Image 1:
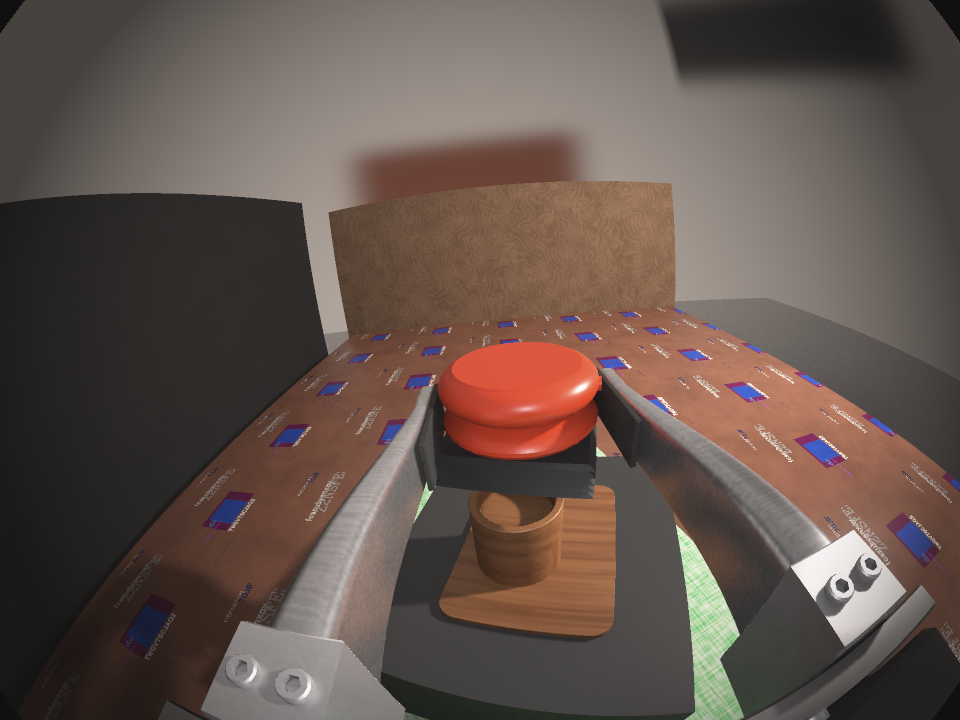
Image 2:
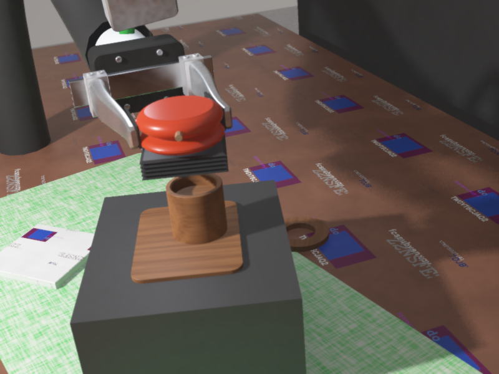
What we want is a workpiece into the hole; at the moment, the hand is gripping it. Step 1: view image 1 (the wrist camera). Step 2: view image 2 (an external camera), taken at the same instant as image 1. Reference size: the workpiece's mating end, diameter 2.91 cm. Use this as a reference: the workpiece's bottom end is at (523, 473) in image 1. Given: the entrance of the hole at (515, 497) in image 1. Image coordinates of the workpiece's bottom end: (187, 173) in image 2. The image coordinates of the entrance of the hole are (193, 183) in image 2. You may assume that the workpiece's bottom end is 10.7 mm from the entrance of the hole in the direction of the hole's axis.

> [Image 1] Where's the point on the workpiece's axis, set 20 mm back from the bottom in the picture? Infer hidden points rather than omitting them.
(521, 432)
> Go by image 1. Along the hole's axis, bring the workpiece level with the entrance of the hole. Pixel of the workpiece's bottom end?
(524, 492)
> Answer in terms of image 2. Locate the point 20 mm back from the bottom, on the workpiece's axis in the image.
(184, 147)
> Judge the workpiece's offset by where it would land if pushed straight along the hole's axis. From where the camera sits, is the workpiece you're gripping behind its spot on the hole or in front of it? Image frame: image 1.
Behind
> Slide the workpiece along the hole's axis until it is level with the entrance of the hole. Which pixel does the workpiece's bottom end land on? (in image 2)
(189, 186)
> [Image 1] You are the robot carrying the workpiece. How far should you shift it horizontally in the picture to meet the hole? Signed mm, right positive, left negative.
-3.8 mm
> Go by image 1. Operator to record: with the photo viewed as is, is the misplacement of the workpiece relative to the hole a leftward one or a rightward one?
Rightward
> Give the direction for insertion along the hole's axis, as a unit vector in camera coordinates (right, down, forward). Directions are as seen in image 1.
[0.11, 0.94, 0.34]
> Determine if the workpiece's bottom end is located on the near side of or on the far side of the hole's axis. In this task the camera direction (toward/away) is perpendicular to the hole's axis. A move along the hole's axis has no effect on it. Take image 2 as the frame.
near side
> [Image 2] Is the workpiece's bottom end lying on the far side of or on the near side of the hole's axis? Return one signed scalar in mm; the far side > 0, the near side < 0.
-3.7
